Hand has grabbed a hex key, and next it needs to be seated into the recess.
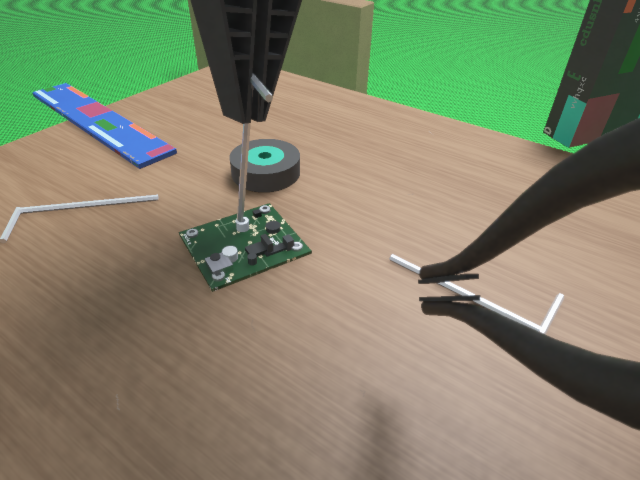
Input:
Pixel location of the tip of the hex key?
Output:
(240, 220)
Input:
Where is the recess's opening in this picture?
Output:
(242, 220)
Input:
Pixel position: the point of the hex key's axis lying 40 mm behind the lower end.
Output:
(245, 148)
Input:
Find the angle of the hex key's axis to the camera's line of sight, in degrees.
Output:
56°
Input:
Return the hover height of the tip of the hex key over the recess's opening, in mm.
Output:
0.4 mm
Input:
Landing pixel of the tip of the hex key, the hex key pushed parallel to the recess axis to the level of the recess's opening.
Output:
(240, 220)
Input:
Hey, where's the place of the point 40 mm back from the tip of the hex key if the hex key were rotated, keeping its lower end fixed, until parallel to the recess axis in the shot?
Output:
(231, 150)
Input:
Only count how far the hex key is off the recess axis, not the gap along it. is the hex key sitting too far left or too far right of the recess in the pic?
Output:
too far left
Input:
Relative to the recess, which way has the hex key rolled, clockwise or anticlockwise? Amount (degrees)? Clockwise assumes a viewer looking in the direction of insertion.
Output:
Unclear from this view: probably between 46° clockwise and 13° anticlockwise. I'd look again from closer, or from another side.
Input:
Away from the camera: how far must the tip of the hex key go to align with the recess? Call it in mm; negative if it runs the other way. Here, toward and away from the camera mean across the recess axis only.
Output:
0.0
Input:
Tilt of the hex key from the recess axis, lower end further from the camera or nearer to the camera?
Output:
nearer
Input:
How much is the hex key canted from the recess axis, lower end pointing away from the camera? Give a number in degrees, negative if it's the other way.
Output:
-3
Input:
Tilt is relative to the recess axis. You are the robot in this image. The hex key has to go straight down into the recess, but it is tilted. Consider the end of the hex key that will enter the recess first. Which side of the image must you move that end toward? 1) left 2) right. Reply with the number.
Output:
2
